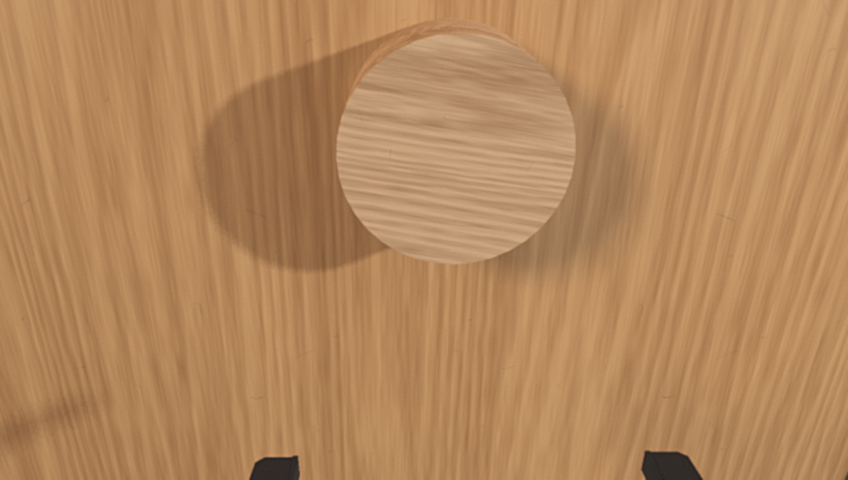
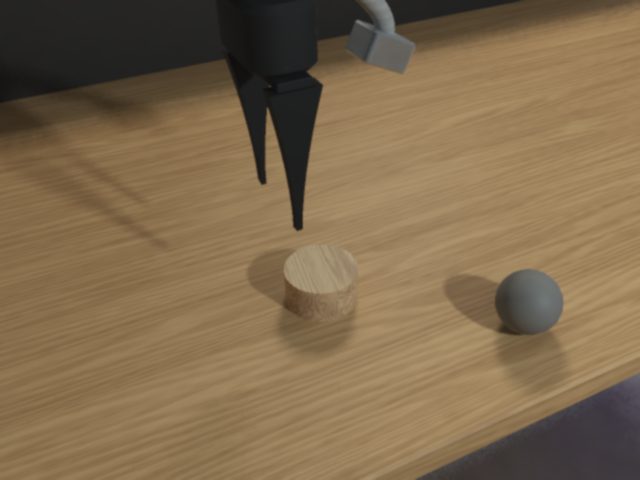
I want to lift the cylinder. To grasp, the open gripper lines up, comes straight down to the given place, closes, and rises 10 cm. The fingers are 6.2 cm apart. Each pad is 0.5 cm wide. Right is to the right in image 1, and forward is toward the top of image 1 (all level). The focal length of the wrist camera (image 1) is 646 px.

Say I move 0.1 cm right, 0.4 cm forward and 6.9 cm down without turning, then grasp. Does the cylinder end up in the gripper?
No
